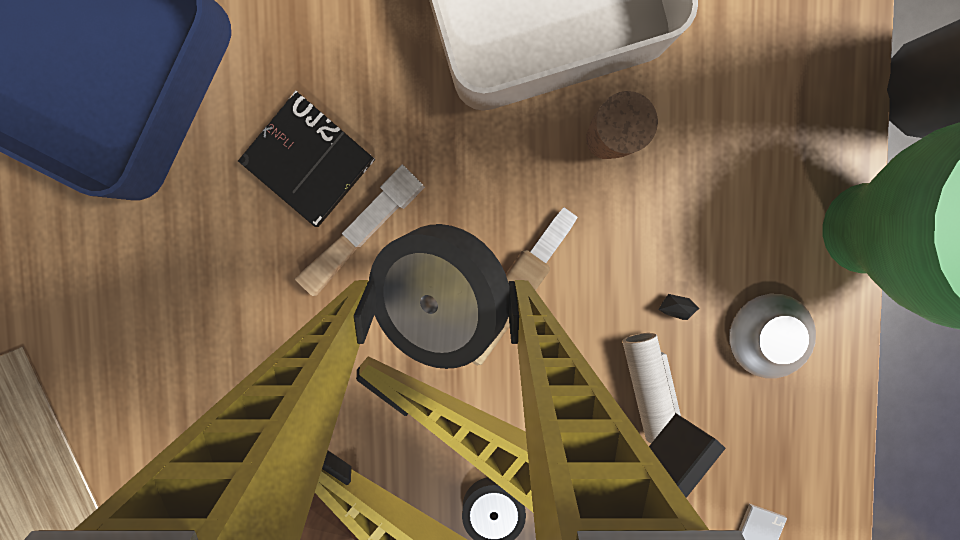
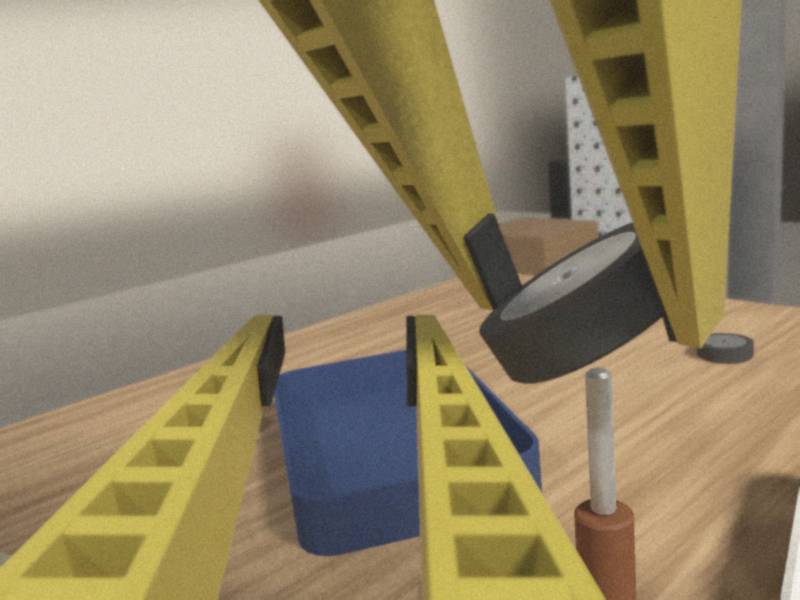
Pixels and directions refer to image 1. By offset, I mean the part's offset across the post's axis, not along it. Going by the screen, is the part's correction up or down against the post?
The correction is up on the screen.
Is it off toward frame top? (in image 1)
No
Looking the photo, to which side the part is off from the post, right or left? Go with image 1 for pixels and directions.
Right
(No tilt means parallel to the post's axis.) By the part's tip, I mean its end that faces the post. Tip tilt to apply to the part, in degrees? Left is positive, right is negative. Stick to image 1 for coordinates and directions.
+23.8°
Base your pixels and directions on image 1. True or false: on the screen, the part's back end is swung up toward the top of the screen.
False
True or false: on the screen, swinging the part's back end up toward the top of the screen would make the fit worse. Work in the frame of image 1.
False
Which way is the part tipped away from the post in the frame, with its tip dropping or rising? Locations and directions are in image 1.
rising
